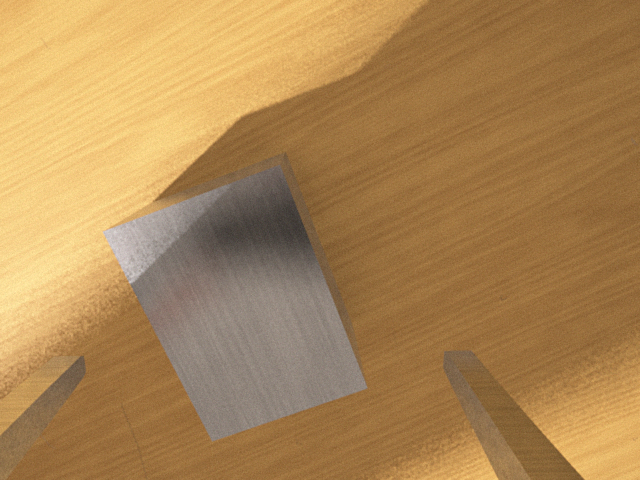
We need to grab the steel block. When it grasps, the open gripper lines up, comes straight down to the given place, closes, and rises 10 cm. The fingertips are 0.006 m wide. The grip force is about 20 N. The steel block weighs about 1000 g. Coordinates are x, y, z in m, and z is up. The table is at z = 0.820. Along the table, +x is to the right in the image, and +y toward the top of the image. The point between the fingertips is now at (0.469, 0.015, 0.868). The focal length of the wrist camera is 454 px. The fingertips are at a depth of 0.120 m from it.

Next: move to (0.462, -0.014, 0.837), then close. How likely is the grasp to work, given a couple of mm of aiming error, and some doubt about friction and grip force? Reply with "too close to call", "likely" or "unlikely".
unlikely

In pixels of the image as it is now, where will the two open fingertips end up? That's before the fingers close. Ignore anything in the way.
(118, 389) and (390, 385)

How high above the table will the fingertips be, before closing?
0.017 m

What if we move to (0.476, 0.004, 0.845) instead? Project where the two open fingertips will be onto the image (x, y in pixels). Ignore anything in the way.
(147, 355) and (441, 351)

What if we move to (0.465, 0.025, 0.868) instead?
(63, 328) and (431, 324)

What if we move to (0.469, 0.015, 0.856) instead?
(105, 340) and (430, 335)

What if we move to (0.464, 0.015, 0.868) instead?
(65, 363) and (425, 358)

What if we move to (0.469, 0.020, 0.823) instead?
(143, 282) and (408, 279)
